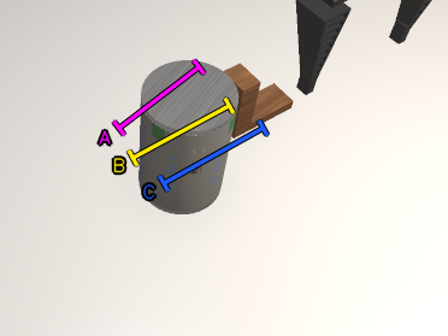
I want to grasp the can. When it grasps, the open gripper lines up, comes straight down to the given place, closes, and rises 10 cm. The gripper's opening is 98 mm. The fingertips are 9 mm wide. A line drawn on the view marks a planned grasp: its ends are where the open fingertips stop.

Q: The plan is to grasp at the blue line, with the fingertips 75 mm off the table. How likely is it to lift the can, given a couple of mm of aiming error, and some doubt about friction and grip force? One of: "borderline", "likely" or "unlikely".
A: unlikely
